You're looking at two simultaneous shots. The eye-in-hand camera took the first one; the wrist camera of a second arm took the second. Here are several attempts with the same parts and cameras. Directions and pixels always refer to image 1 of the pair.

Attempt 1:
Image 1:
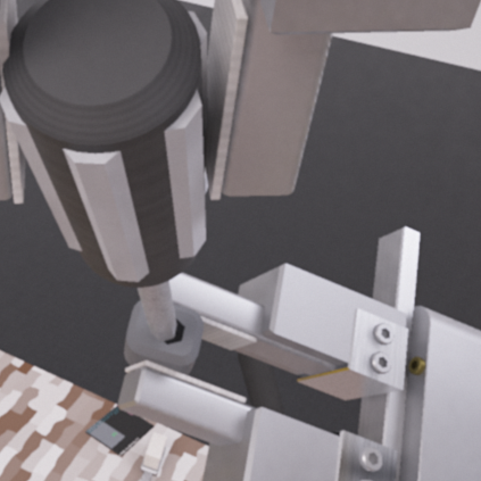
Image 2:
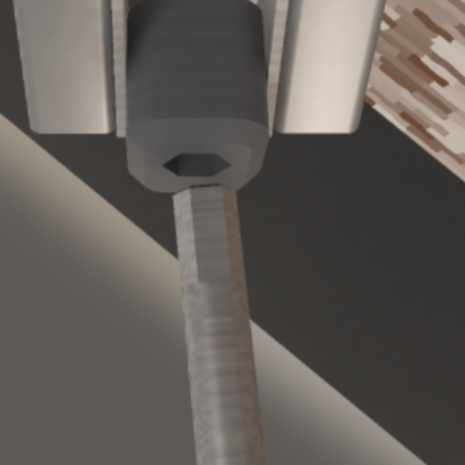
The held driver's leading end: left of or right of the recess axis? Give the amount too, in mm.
1.7 mm left
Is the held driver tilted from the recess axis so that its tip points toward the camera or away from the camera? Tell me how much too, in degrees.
5° away
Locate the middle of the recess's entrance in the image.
[170, 330]

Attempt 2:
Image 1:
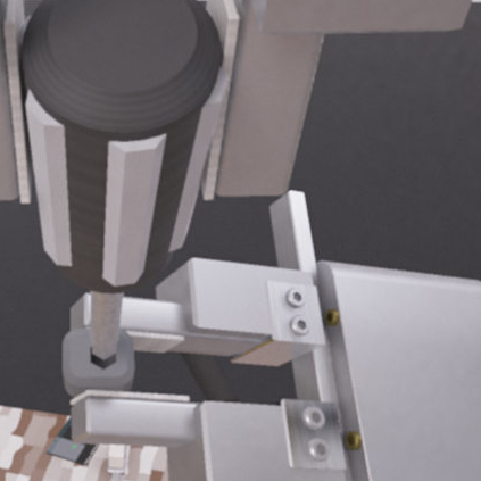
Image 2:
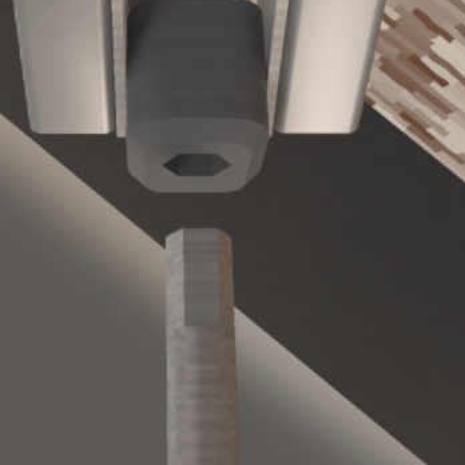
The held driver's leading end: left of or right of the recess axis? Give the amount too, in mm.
0.0 mm
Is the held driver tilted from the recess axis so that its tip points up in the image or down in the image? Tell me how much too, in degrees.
0°
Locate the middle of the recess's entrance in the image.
[103, 354]
